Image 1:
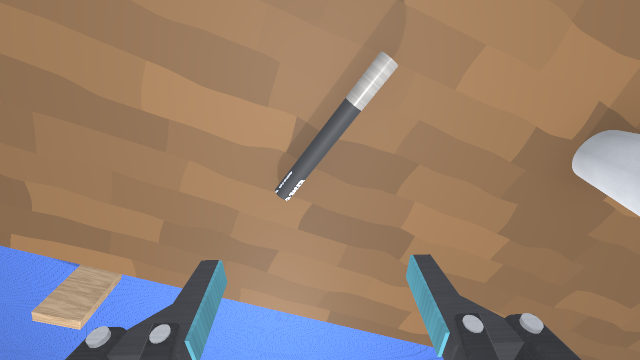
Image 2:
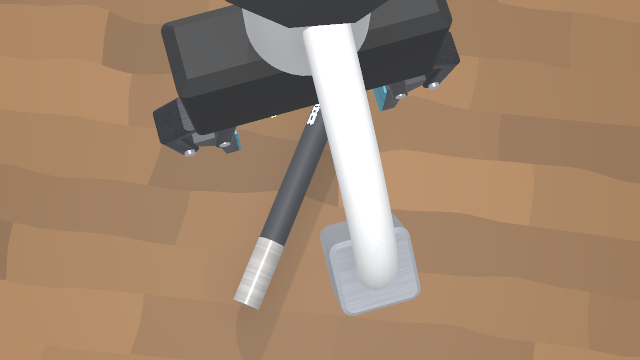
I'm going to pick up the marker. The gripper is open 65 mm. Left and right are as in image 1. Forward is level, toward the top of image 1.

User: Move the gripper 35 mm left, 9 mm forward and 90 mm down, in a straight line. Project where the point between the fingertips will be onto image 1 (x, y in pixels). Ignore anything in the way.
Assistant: (259, 152)

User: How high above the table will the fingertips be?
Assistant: 56 mm

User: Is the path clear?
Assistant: Yes.

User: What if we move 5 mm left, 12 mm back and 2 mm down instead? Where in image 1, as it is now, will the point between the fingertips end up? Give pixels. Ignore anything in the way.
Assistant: (302, 287)

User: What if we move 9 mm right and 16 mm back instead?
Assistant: (341, 298)

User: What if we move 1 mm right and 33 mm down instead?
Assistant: (317, 214)

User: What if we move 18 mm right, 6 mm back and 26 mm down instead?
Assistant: (354, 234)
